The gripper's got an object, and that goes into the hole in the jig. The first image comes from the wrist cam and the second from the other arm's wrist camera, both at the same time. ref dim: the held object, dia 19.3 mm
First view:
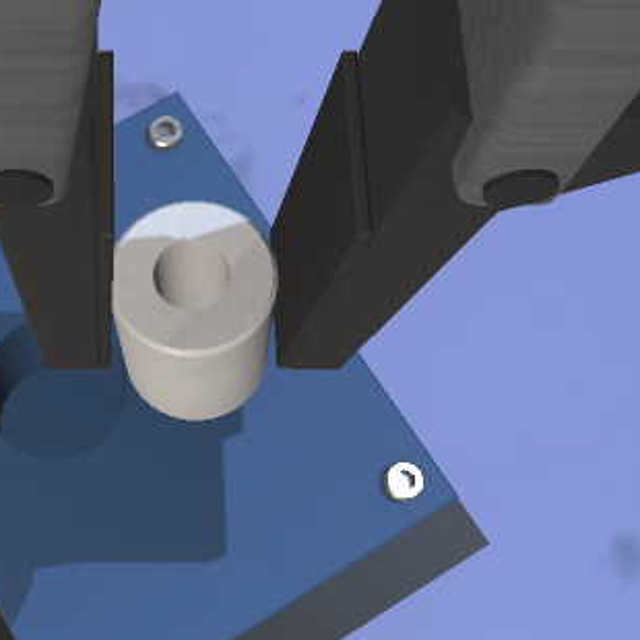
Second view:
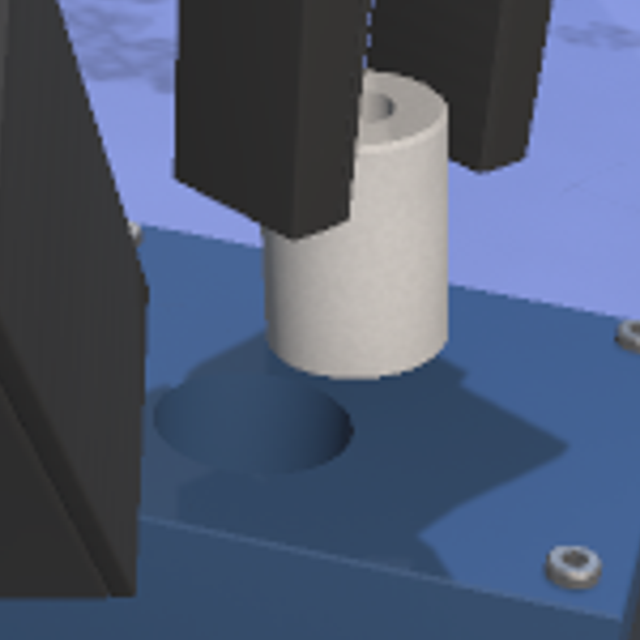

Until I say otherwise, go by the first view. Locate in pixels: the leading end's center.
x=195, y=351
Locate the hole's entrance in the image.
x=54, y=386
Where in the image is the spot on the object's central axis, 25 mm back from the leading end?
x=191, y=276
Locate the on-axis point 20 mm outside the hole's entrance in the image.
x=46, y=344
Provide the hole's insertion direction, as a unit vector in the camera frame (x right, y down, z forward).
[0.00, 0.30, 0.95]
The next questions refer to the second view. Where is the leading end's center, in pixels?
x=357, y=331
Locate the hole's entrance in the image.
x=253, y=421
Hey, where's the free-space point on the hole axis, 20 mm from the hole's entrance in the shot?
x=268, y=241
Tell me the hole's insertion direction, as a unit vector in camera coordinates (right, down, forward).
[-0.12, 0.84, 0.53]
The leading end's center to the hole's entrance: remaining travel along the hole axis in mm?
2 mm
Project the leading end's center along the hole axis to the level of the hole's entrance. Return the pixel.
x=355, y=350
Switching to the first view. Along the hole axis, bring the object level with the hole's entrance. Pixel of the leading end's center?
x=194, y=356
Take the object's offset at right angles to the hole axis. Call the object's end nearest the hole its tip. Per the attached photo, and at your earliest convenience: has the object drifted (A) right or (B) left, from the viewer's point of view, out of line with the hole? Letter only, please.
A
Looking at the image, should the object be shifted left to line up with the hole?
Yes
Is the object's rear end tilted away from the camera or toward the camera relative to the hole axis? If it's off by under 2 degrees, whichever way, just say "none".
away
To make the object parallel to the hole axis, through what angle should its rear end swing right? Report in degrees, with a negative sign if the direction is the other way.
+6
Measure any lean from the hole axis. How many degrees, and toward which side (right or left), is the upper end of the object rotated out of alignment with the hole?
6° to the left
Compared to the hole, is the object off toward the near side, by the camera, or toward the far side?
Toward the far side, 6 mm.
